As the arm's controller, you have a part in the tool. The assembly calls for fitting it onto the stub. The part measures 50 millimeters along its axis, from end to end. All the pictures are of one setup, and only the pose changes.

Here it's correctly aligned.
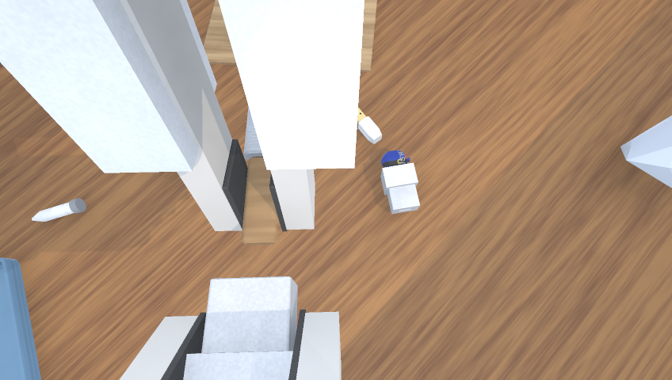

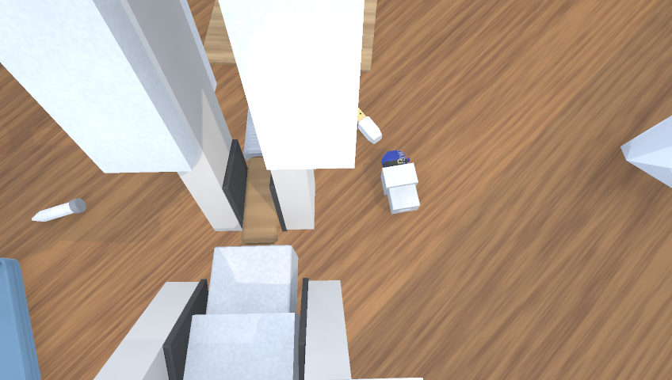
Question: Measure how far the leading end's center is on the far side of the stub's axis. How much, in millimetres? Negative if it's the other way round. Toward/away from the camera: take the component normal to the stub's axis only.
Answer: -0.1
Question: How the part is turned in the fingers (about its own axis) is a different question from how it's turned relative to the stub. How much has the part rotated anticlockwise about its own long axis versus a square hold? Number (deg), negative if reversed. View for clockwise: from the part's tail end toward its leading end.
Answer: 5
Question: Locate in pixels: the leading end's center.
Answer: [258, 252]
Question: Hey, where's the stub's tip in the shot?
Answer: [259, 243]

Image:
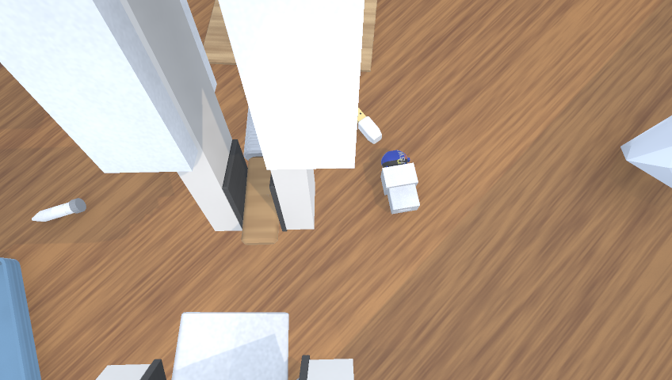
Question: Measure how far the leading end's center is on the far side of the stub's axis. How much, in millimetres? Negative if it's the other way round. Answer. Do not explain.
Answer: -16.1
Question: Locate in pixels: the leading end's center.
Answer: [234, 317]
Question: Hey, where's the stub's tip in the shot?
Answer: [259, 243]

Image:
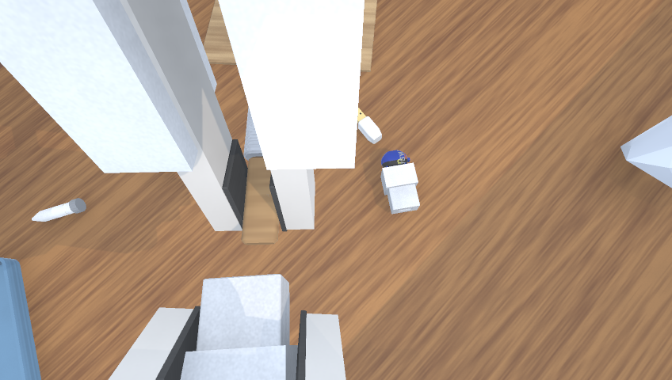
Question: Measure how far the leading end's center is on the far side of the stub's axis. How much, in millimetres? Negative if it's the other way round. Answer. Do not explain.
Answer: 3.1
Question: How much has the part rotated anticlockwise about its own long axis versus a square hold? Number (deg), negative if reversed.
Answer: 9
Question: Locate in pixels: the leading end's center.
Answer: [248, 280]
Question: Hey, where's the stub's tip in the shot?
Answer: [259, 243]

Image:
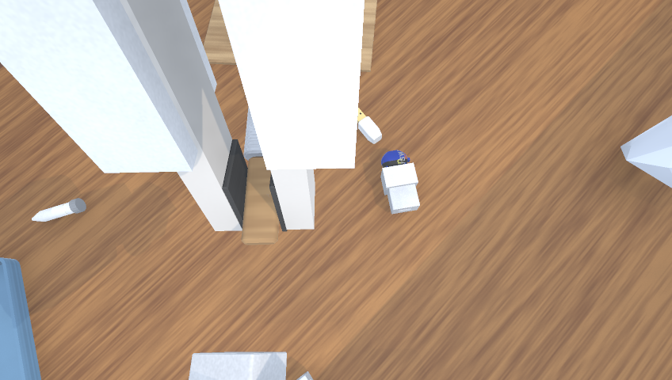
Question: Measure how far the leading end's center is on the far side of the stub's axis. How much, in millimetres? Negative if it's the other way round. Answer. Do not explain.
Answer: 4.9
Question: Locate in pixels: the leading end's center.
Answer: [240, 352]
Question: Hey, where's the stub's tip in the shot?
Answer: [259, 243]

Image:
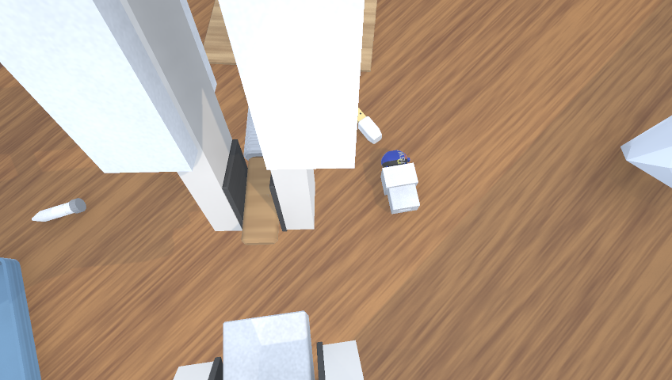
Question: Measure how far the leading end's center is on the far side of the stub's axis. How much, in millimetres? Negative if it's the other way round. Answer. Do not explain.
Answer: 2.4
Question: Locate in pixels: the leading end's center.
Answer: [268, 318]
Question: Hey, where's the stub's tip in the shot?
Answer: [259, 243]

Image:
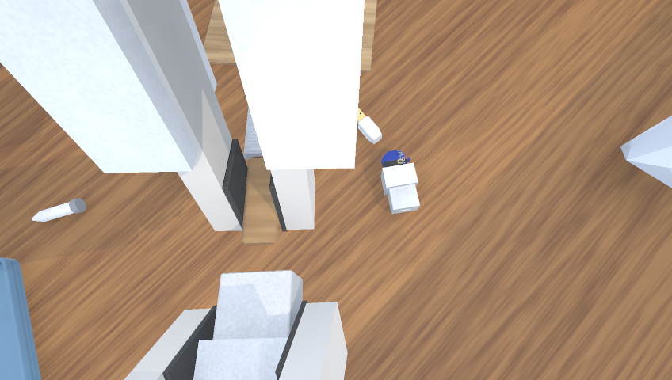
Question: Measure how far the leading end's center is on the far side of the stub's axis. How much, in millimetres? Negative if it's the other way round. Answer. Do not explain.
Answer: 7.1
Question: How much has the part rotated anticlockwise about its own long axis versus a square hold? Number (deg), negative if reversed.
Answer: -5
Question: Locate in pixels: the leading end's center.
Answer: [263, 276]
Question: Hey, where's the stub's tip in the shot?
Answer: [259, 243]

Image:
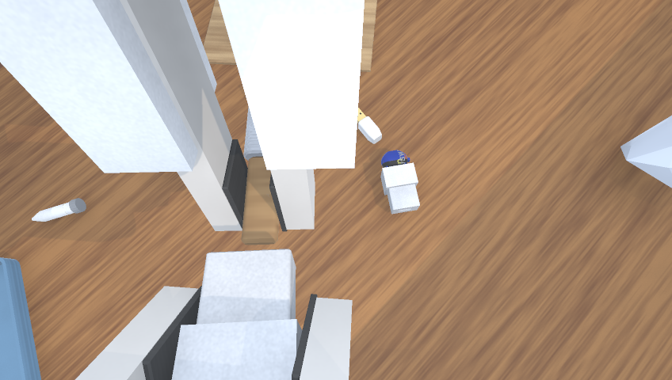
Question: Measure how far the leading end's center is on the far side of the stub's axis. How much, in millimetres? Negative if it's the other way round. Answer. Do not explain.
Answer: -5.5
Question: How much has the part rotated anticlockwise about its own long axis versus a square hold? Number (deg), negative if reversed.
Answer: -2
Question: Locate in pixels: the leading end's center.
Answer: [254, 259]
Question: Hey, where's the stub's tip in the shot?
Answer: [259, 243]
